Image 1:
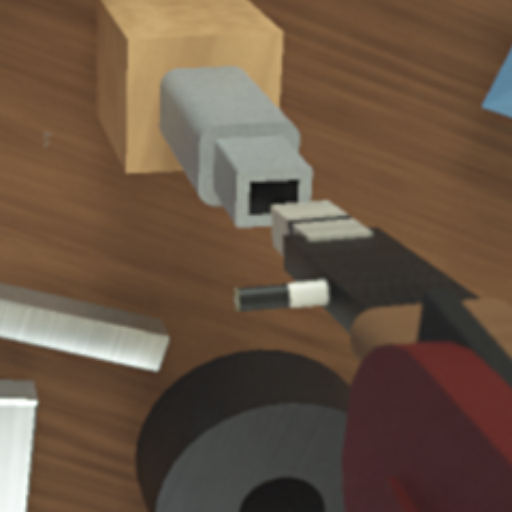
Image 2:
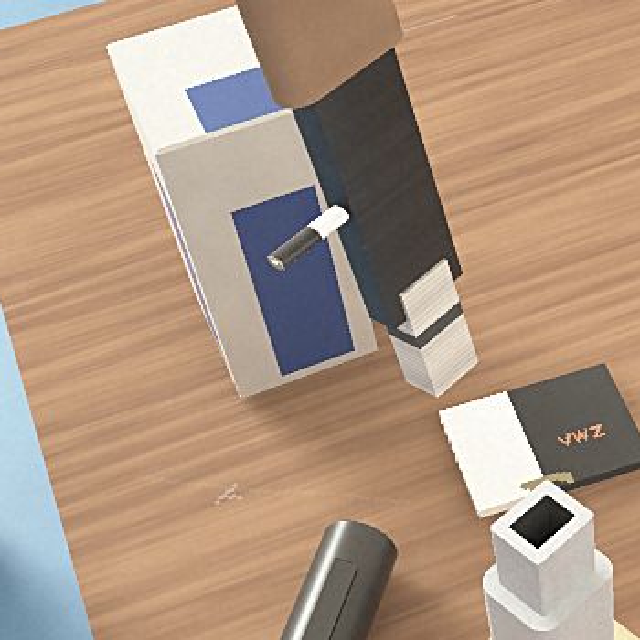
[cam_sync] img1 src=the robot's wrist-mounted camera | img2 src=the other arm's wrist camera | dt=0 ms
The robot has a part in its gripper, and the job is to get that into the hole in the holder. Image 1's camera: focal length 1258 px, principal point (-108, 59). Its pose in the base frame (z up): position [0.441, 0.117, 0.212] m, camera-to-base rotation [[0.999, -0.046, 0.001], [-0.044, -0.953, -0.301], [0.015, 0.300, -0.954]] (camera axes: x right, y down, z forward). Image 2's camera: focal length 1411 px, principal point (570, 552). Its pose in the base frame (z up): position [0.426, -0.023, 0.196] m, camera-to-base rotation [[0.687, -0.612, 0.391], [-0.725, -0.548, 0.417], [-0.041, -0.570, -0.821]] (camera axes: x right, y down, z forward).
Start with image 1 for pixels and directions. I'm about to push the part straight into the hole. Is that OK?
No. Tilt the part's tail end 10° toward the bottom of the picture, pivoting on its tip. Twist it 3° clockwise, as seen from its tail end. Shift the part 0.5 cm to the right and 0.7 cm toward the bottom of the picture. Then slide it straight in.
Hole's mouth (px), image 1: (273, 197)
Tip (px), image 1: (299, 222)
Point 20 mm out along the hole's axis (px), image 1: (327, 268)
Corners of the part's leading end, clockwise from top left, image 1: (269, 204), (327, 199), (329, 240), (272, 245)
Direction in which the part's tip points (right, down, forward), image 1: [0.01, -0.12, 0.99]
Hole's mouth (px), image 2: (542, 521)
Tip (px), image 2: (442, 373)
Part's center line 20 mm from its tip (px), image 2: (388, 212)
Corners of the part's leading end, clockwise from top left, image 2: (407, 383), (448, 348), (478, 362), (437, 398)
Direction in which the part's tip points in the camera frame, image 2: [0.18, 0.65, 0.74]
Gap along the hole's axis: 2.4 cm
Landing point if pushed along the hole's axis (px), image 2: (466, 510)
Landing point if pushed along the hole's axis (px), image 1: (238, 143)

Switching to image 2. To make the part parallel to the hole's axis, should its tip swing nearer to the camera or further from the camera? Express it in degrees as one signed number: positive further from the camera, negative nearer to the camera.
7

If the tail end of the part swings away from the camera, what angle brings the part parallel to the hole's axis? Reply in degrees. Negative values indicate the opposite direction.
-7
